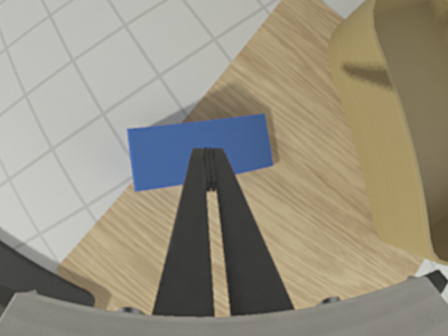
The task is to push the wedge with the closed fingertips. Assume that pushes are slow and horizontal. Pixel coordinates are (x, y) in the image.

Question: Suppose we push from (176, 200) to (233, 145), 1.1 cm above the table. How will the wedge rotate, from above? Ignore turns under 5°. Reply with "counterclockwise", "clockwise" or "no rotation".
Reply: counterclockwise
